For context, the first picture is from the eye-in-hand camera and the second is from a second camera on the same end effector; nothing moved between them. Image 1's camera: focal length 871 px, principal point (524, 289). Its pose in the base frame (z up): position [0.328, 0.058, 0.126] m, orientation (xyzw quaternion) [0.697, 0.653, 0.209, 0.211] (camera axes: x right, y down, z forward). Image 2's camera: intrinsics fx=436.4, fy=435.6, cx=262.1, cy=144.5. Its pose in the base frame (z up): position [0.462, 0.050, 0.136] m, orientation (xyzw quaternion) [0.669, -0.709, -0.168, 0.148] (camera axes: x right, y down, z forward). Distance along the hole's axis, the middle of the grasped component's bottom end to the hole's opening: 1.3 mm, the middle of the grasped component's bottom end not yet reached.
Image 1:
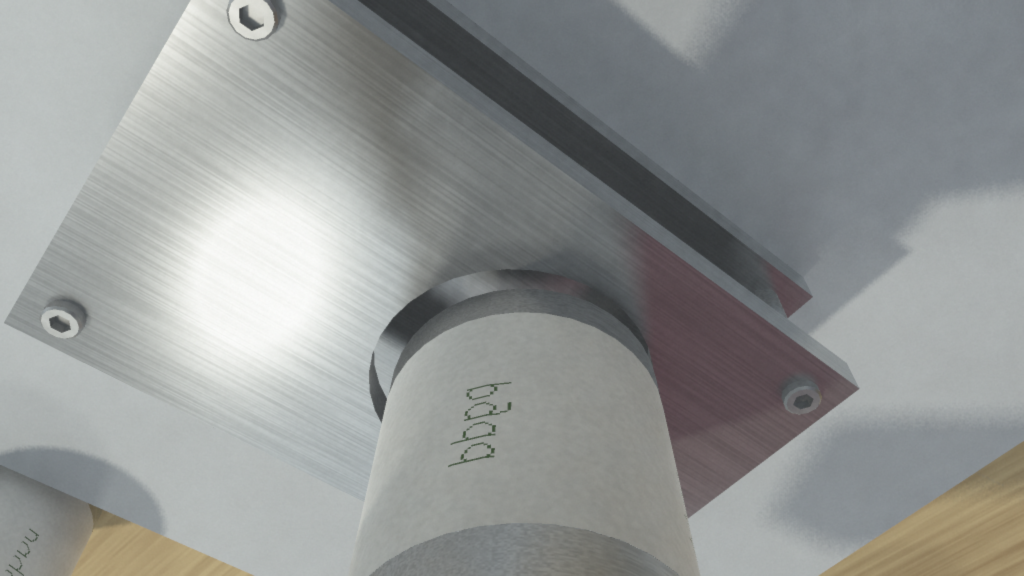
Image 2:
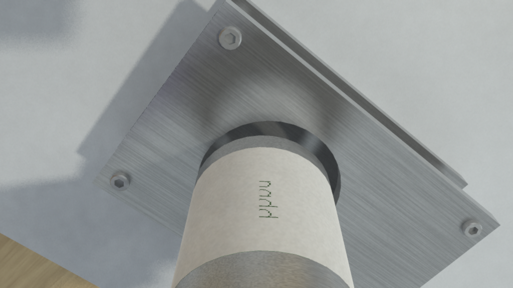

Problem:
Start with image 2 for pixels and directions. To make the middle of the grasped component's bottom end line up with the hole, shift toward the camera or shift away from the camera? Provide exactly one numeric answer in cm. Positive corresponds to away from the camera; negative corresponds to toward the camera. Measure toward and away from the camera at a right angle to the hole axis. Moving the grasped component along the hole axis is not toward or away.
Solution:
0.0
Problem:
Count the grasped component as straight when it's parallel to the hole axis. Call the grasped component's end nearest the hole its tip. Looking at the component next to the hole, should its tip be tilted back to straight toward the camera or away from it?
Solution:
Its tip should be tilted back away from the camera.
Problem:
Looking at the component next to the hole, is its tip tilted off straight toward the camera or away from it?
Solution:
Its tip is tilted off toward the camera.
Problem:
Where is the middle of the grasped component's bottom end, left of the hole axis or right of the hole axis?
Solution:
Left
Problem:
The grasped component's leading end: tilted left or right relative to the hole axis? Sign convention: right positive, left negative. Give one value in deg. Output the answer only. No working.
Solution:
-1
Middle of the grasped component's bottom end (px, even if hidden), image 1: (524, 394)
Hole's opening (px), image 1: (511, 388)
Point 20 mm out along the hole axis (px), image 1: (512, 505)
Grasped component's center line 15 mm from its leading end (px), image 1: (524, 473)
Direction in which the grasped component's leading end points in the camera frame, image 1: [0.00, -0.50, 0.86]
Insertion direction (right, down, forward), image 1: [-0.02, -0.57, 0.82]
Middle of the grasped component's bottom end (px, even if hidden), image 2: (262, 189)
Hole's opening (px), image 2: (268, 187)
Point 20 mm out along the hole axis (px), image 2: (268, 235)
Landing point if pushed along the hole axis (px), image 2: (262, 187)
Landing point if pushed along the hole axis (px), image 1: (523, 387)
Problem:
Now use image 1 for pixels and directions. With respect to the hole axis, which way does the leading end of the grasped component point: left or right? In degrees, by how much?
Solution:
1° right
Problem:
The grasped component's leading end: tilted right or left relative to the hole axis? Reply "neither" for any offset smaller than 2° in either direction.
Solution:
neither
